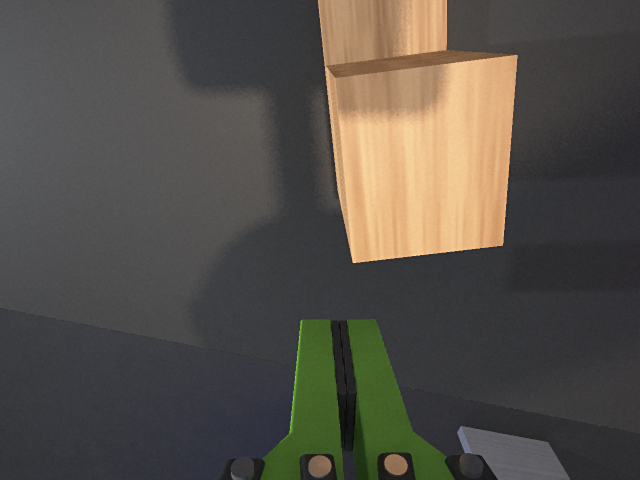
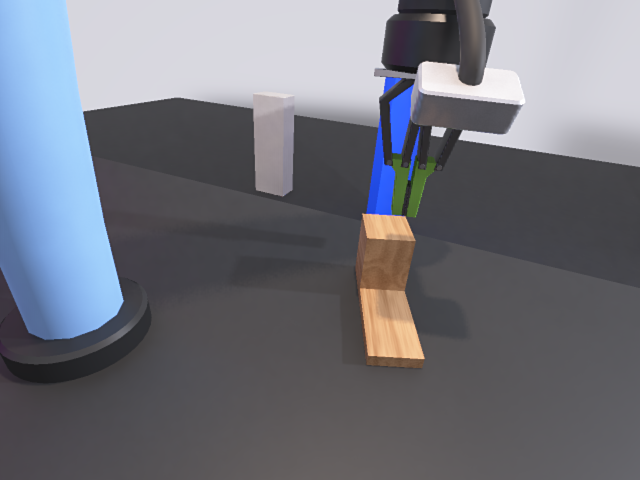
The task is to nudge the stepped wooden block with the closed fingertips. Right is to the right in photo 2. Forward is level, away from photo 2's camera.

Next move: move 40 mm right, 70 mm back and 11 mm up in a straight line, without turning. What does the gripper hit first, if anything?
Nothing
